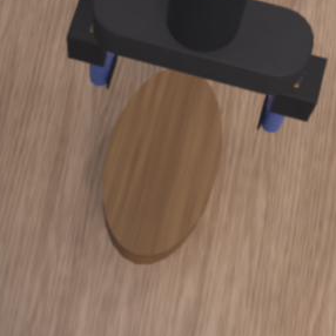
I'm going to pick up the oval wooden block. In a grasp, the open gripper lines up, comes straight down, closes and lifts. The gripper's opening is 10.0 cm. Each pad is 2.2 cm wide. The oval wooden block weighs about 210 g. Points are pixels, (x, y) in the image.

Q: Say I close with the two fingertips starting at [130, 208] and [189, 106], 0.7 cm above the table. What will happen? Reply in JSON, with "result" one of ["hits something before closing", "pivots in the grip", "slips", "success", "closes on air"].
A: {"result": "hits something before closing"}
